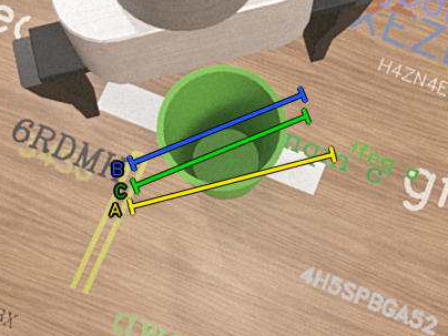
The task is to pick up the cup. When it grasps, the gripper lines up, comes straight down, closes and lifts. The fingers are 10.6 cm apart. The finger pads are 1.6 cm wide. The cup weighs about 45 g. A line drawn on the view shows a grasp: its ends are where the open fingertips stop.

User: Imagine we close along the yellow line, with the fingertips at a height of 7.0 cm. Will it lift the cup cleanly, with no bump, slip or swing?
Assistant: No.
